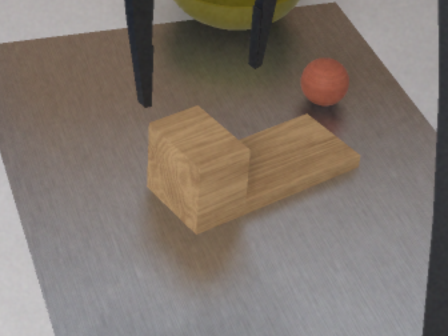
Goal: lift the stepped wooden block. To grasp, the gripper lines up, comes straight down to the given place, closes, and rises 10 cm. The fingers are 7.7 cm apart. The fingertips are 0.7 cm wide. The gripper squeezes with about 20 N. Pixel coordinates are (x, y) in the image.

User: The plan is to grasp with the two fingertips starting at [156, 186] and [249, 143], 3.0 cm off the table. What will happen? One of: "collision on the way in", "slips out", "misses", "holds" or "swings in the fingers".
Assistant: holds
